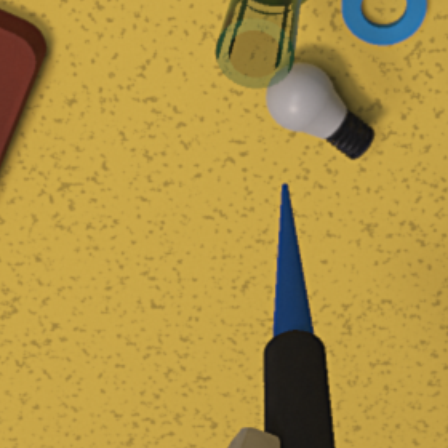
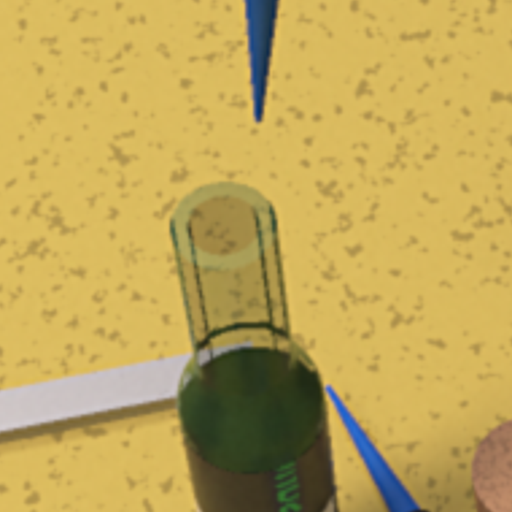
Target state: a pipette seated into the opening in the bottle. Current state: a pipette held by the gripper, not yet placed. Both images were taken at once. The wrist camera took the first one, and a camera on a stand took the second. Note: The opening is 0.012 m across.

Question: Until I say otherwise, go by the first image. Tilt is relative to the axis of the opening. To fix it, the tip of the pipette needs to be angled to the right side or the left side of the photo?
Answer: It needs to be angled to the right side.

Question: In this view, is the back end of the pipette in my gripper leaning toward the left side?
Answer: No

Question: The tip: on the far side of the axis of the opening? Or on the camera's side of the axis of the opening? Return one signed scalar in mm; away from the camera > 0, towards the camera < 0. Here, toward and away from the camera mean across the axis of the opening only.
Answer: 6.3

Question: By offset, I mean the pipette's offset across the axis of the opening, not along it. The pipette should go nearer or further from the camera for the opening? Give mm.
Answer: Nearer, 6.3 mm.

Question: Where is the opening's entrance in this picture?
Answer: (255, 54)

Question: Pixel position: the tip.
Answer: (284, 185)

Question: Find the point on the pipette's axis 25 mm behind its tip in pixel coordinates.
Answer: (290, 281)

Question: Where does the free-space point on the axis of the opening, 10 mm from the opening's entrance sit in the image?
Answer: (250, 75)

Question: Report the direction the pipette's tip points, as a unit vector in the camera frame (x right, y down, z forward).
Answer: [-0.09, -0.45, 0.89]

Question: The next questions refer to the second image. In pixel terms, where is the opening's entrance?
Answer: (223, 225)

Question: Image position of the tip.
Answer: (258, 119)

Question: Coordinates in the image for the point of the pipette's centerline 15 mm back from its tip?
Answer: (260, 56)

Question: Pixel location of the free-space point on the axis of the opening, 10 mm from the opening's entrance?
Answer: (217, 189)

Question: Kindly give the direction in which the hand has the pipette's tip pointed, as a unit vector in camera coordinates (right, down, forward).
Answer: [-0.11, 0.45, 0.88]

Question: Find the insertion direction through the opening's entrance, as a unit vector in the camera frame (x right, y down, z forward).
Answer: [-0.01, 0.46, 0.89]

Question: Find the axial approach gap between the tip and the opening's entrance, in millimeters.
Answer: 38.1

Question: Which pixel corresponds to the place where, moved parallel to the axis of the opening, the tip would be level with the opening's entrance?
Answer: (277, 263)

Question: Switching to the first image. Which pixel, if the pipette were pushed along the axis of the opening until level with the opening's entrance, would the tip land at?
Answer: (295, 85)
